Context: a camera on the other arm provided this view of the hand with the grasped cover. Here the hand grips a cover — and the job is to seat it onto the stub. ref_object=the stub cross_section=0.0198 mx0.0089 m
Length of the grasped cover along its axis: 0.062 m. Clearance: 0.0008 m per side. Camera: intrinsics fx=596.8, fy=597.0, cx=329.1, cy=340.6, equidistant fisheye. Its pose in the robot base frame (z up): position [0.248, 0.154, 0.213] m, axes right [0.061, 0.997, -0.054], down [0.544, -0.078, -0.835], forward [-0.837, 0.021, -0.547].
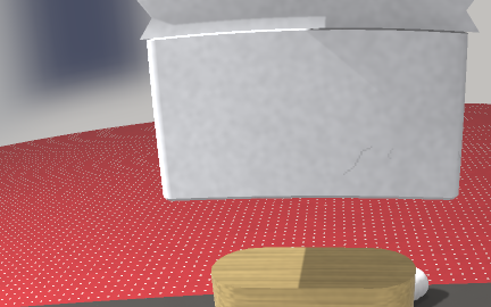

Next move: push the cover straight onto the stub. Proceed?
Yes. It's lined up and straight, so slide it straight on.
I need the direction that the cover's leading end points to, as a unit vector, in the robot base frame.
[0.00, -0.04, -1.00]
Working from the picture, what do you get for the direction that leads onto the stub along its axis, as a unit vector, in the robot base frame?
[0.00, -0.04, -1.00]
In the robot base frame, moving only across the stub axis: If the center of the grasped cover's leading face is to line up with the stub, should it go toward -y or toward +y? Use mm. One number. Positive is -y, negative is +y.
+0.3
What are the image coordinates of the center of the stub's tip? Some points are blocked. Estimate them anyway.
(312, 266)
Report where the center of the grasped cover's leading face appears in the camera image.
(313, 174)
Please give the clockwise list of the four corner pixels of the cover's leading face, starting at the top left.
(199, 157), (438, 156), (459, 201), (161, 202)
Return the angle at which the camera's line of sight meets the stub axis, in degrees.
64.0 deg
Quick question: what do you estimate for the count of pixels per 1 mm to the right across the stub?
10.4
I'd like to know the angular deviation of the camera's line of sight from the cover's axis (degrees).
72.8 deg
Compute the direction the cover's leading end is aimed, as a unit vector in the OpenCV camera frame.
[0.01, 0.84, 0.55]
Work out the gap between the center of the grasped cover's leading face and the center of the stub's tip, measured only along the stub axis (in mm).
9.1 mm
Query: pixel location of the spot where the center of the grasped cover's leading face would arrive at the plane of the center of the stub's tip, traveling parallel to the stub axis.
(315, 265)
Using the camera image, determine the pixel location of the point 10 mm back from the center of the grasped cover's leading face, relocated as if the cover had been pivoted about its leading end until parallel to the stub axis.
(310, 64)
